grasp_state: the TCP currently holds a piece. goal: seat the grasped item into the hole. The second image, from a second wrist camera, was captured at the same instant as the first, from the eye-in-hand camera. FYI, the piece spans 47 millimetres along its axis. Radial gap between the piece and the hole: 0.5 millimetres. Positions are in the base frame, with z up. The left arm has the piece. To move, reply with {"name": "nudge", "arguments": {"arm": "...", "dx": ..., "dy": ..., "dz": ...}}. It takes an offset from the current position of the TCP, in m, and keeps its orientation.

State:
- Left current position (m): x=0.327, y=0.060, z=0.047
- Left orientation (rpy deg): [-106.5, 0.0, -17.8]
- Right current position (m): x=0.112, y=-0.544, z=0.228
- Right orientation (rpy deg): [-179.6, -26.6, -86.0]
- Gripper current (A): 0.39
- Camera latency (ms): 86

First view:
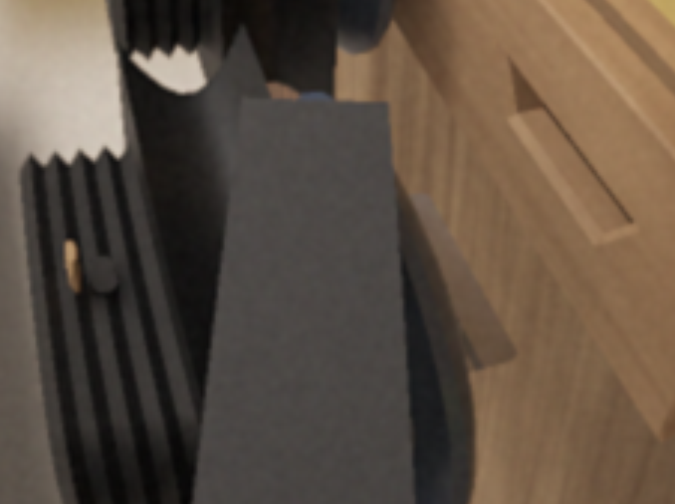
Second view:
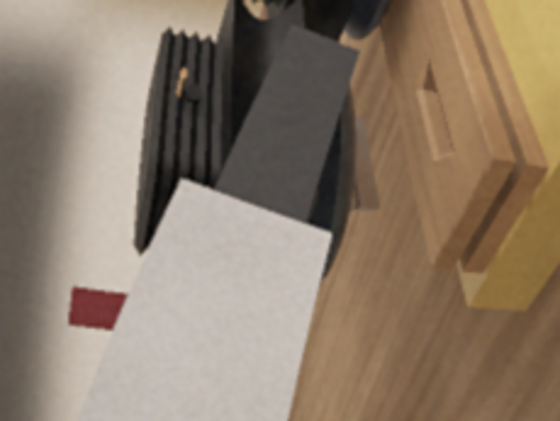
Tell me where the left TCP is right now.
x=0.327, y=0.060, z=0.047
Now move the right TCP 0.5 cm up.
{"name": "nudge", "arguments": {"arm": "right", "dx": 0.000, "dy": 0.000, "dz": 0.005}}
